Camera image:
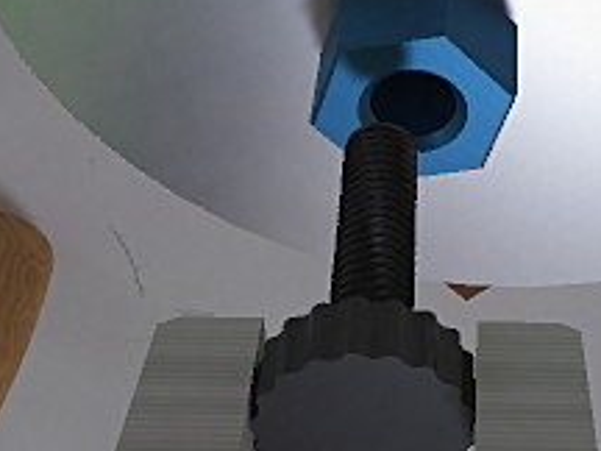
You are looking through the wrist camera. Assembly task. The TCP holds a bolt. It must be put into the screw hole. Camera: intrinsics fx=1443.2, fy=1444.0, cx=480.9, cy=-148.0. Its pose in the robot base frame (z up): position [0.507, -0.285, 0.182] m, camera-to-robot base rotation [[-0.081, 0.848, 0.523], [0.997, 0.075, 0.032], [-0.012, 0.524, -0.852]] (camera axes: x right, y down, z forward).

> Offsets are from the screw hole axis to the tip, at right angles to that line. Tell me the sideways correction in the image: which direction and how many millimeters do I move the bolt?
Right, 2 mm
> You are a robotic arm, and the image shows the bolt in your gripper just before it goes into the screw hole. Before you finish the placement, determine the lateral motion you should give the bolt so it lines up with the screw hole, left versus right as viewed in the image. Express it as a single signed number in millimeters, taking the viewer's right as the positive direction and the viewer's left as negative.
+2 mm
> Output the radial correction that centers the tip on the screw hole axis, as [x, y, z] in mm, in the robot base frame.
[1.7, 2.2, 0.0]
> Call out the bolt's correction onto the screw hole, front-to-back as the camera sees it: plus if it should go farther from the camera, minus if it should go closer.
+2 mm
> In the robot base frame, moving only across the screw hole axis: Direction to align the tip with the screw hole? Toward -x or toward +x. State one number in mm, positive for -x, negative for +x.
-2
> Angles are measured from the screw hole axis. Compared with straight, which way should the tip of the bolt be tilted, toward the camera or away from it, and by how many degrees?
Toward the camera, 2°
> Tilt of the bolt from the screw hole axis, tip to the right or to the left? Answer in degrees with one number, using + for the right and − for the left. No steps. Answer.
-1
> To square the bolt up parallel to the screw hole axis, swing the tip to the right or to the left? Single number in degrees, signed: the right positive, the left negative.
1
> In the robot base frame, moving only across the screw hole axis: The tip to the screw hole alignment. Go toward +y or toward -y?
+y
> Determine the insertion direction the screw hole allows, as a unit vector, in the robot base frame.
[0.00, 0.00, -1.00]
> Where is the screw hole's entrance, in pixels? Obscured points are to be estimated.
(412, 111)
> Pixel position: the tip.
(381, 148)
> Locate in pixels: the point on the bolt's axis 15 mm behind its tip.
(372, 293)
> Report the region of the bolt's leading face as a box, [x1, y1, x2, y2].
[345, 120, 418, 176]
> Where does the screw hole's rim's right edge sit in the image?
(455, 115)
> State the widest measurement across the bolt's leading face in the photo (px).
73
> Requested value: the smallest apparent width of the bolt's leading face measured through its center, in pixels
56
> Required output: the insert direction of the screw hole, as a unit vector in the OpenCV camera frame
[0.01, -0.52, 0.85]
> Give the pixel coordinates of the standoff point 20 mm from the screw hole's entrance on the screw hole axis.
(397, 300)
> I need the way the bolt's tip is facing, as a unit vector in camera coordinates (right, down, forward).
[-0.02, -0.50, 0.87]
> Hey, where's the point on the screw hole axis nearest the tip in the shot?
(408, 166)
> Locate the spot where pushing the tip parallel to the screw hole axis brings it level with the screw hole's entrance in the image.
(387, 94)
